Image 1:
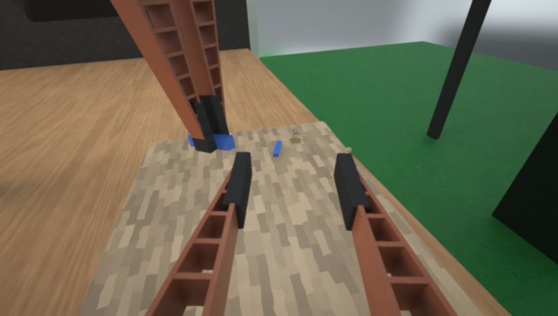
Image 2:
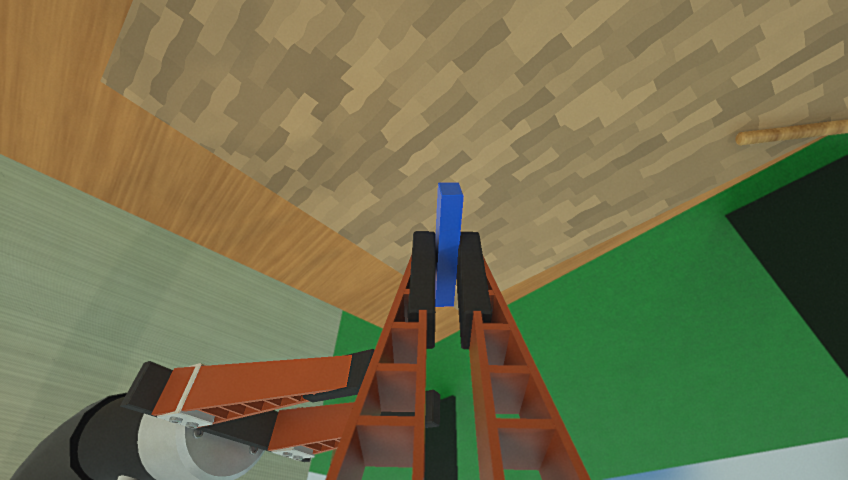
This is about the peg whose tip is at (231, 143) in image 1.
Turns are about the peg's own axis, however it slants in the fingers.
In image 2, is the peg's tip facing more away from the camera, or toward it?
away
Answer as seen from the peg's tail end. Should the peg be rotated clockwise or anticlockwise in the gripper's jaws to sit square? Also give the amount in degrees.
clockwise, 6°
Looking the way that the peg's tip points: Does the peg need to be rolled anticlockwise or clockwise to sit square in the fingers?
clockwise
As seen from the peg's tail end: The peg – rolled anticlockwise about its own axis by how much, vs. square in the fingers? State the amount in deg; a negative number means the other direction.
+6
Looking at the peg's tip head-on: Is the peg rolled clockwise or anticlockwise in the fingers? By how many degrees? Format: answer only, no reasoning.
clockwise, 6°
